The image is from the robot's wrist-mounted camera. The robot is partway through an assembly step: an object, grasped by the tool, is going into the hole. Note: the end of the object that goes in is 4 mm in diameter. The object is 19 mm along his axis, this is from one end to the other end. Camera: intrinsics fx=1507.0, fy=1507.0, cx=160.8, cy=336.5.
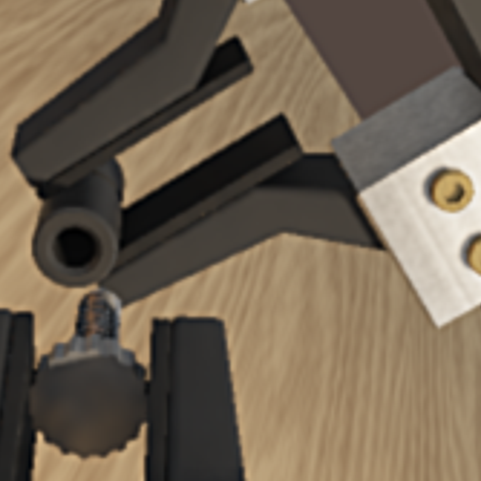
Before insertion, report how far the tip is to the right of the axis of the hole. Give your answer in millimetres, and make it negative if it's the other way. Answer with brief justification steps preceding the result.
Tip at [99, 308], hole at [74, 249]
Gap along the axis ≈ 15.5 mm
Pushed straight in, it lands at [107, 249]
Its miss has a component of 33.0 px to the right
Scale that way ≈ 10.15 px/mm
Offset = 33.0 / 10.15 = 3.3 mm
=> 3.3
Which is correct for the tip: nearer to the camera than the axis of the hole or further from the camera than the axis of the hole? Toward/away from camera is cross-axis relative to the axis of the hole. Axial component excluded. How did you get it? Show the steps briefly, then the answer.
Tip at [99, 308], hole at [74, 249]
Gap along the axis ≈ 15.5 mm
Pushed straight in, it lands at [107, 249]
Its miss has a component of 5.7 px nearer to the camera
Scale that way ≈ 9.52 px/mm
Offset = 5.7 / 9.52 = 0.6 mm
=> nearer
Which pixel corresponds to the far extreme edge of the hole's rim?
[70, 270]
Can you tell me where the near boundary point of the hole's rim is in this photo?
[77, 228]
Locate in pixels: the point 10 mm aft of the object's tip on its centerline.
[94, 356]
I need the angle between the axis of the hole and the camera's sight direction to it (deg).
20
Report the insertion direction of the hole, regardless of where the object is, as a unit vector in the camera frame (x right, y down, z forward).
[0.01, -0.39, 0.92]
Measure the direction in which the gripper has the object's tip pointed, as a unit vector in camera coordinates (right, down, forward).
[0.01, -0.42, 0.91]
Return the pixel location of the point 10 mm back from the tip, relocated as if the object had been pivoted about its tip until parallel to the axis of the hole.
[93, 353]
